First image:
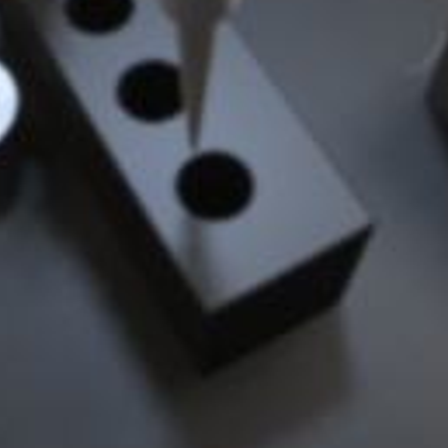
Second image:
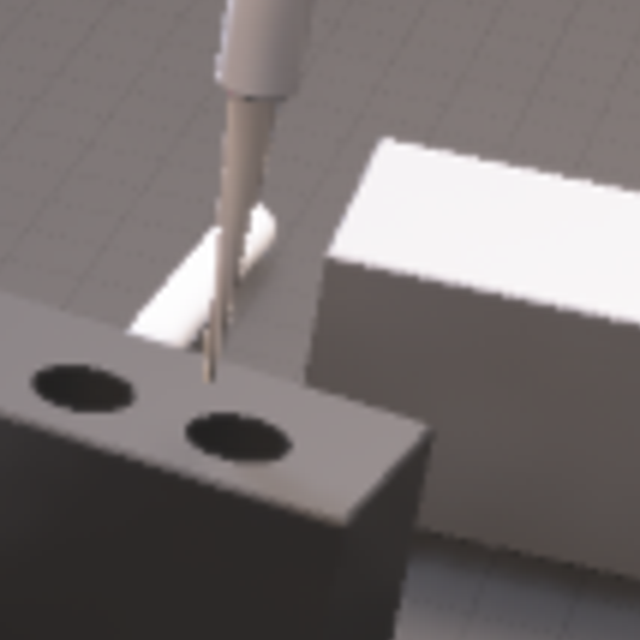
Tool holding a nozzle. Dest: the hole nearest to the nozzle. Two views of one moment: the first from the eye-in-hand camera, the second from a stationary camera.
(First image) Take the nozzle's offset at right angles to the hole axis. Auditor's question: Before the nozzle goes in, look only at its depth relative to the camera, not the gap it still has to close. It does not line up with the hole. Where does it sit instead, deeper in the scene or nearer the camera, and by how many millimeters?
Deeper in the scene, 3.2 mm
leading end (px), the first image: (193, 147)
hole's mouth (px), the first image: (214, 185)
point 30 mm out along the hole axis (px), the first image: (221, 92)
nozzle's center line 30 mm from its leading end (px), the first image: (196, 43)
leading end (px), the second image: (208, 380)
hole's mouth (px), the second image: (238, 438)
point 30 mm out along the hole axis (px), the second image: (275, 224)
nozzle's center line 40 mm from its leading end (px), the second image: (257, 89)
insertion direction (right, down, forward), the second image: [-0.11, 0.87, 0.48]
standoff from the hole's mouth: 7.4 mm
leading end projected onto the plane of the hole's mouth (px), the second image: (199, 431)
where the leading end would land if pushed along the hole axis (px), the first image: (193, 167)
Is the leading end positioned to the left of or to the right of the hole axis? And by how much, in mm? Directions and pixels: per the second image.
left, 5.0 mm
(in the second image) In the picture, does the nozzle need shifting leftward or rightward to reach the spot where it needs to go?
It needs shifting rightward.
